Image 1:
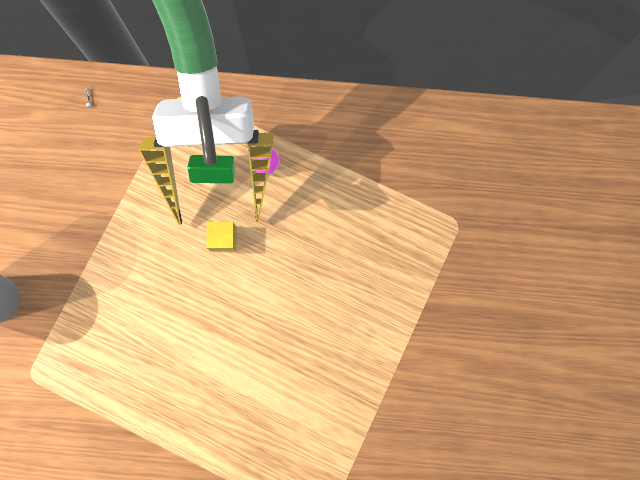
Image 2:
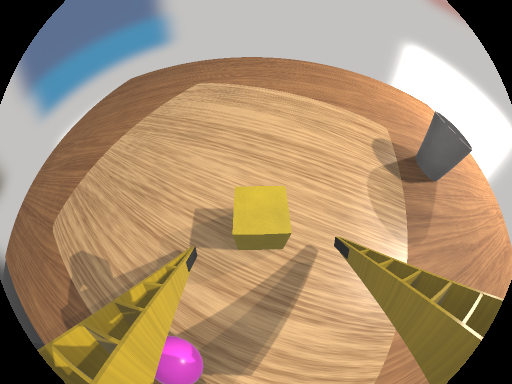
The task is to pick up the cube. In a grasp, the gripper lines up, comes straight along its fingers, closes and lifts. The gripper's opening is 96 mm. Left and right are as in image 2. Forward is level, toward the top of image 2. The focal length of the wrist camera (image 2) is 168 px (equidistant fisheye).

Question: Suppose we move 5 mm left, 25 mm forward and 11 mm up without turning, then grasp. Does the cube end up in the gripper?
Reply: Yes

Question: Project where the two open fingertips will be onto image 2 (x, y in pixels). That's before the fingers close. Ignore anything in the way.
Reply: (190, 210) and (327, 203)

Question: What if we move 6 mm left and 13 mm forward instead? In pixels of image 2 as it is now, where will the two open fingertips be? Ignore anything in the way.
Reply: (191, 233) and (324, 226)
